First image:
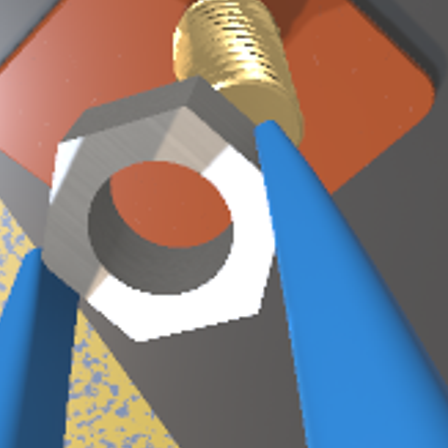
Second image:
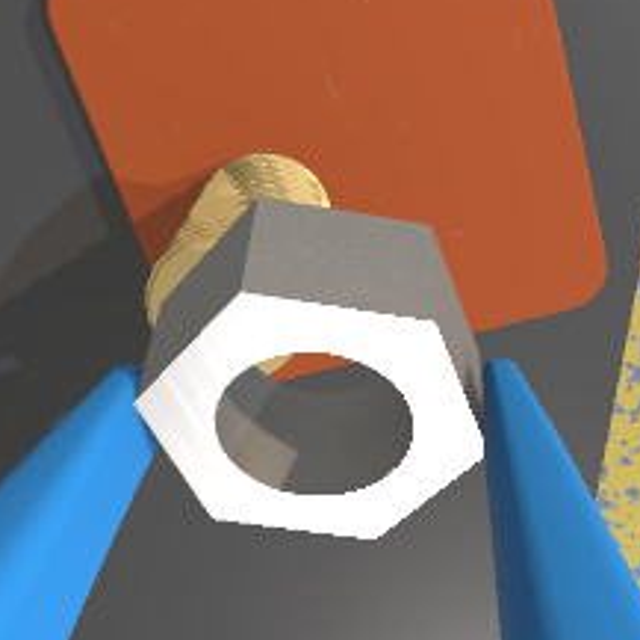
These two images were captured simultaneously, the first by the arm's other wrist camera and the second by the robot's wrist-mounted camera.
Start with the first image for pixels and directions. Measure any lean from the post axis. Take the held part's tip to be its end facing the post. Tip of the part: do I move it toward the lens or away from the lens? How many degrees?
Toward the lens, 12°

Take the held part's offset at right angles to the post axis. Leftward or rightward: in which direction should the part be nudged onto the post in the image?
Rightward

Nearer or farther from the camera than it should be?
farther

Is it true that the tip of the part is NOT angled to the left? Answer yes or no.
yes

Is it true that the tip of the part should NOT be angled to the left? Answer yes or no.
no

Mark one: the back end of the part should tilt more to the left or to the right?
right
